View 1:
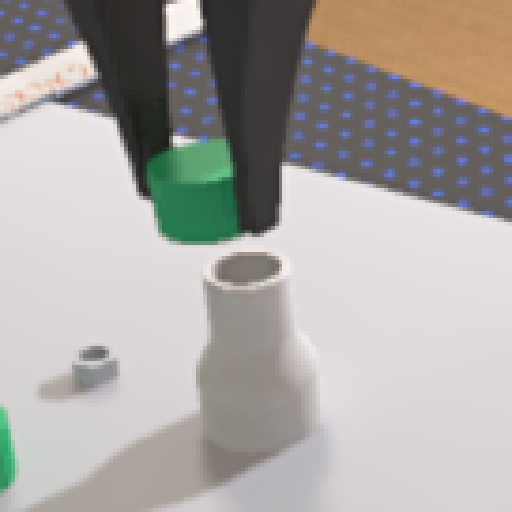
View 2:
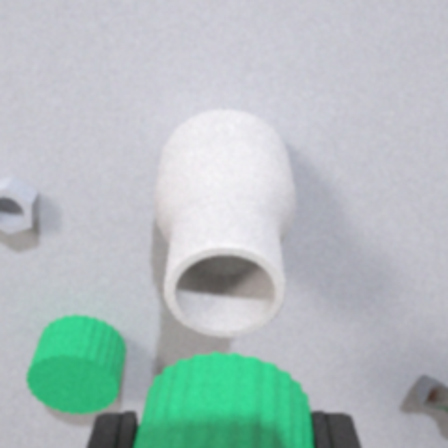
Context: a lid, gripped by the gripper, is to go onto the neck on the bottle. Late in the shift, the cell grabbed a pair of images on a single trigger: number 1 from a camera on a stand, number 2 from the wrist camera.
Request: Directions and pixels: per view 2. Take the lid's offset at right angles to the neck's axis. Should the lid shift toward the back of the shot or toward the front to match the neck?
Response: Toward the front
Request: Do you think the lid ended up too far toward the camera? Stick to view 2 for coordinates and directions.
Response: No
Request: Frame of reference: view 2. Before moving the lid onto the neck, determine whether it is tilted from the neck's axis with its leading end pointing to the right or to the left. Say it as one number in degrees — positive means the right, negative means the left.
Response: 5
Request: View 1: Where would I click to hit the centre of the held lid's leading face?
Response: x=213, y=221
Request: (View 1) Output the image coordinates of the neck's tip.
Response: x=246, y=268
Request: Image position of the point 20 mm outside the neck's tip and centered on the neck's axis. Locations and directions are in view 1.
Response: x=239, y=204
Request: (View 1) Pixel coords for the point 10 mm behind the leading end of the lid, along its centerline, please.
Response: x=207, y=187
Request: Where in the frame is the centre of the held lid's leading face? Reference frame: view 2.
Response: x=228, y=409
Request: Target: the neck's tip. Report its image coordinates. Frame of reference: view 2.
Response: x=225, y=295
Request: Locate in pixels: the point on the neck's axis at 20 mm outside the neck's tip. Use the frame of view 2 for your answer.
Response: x=225, y=374
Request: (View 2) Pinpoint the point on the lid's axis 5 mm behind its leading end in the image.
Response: x=225, y=433
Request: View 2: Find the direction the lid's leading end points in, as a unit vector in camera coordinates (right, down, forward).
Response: [0.08, -0.62, 0.78]
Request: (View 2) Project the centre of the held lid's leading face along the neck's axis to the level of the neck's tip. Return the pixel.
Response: x=227, y=332
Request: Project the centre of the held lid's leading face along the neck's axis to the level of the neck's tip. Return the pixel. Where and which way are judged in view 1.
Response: x=221, y=284
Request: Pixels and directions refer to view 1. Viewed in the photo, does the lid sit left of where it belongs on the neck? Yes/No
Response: Yes
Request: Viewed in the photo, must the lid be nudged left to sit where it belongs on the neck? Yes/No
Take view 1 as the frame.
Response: No
